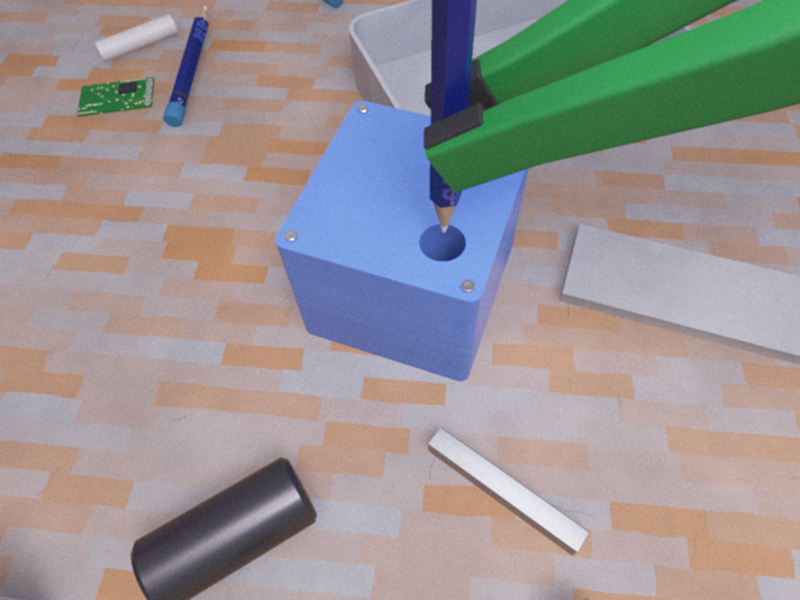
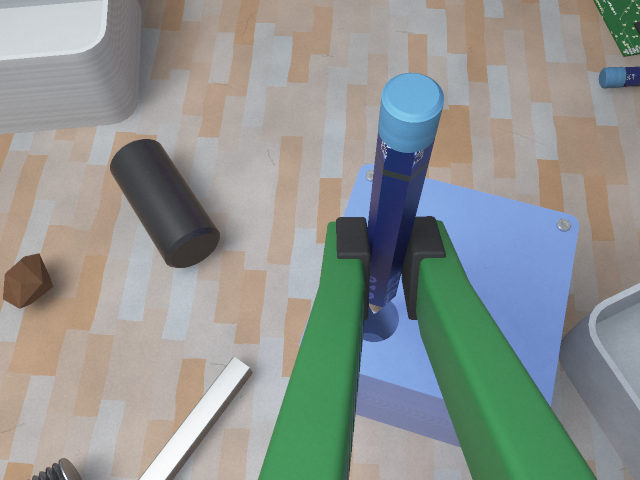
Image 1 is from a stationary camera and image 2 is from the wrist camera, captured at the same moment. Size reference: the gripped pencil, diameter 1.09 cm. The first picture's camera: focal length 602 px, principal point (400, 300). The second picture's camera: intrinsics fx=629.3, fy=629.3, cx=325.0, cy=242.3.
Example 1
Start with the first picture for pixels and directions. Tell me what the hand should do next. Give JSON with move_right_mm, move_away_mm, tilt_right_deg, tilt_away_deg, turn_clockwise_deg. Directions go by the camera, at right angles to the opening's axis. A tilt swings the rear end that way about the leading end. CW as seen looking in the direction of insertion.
{"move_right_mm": -0.3, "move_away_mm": 0.1, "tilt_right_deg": 0, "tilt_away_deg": 0, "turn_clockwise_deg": 0}
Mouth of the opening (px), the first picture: (442, 242)
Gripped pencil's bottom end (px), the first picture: (443, 231)
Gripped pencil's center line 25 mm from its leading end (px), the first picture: (446, 182)
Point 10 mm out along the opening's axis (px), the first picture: (443, 225)
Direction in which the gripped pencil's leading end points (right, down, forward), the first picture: [0.03, 0.52, 0.85]
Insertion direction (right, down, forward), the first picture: [0.03, 0.52, 0.85]
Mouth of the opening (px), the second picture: (373, 317)
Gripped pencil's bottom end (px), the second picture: (374, 312)
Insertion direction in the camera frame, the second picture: [0.02, 0.44, 0.90]
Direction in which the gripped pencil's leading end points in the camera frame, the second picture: [0.01, 0.44, 0.90]
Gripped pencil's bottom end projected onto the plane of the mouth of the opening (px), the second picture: (373, 318)
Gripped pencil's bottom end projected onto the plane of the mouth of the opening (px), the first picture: (443, 242)
